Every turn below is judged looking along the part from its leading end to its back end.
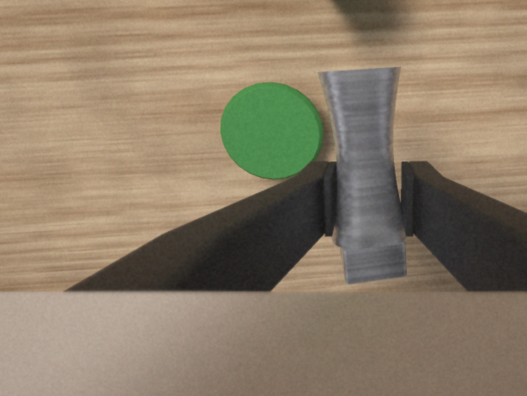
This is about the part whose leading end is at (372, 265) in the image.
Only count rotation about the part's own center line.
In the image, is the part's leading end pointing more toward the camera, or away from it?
away

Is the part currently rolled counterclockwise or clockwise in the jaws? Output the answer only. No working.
clockwise
